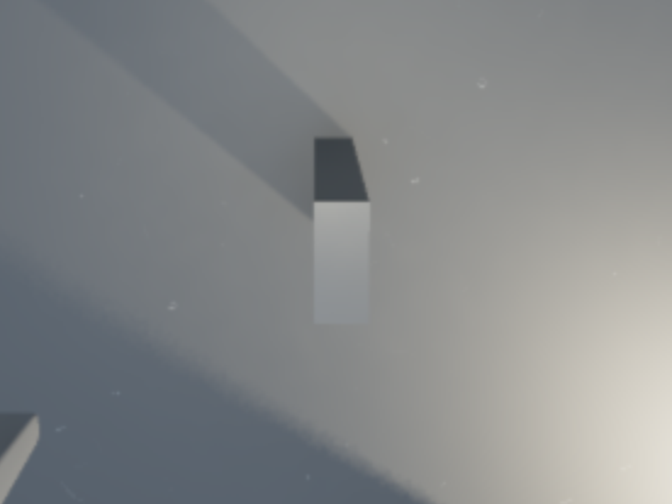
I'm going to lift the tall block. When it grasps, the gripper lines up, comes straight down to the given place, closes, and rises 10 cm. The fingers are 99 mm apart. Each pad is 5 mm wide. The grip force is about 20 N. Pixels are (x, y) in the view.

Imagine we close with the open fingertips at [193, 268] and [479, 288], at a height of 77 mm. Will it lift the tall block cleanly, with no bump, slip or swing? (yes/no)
yes
